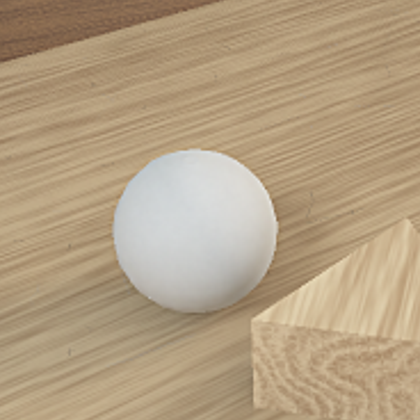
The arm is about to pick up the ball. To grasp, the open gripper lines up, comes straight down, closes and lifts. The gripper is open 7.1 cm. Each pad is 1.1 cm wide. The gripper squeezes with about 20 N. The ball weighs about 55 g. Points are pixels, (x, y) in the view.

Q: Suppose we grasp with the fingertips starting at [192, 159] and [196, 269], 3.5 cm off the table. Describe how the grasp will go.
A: It's held firmly, and lifts cleanly.
